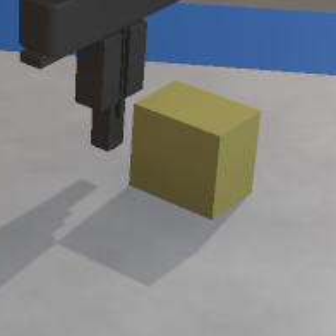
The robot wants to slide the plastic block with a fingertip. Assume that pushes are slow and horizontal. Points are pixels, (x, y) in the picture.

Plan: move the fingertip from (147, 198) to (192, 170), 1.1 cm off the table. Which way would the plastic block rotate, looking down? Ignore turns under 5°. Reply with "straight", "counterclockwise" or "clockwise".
straight
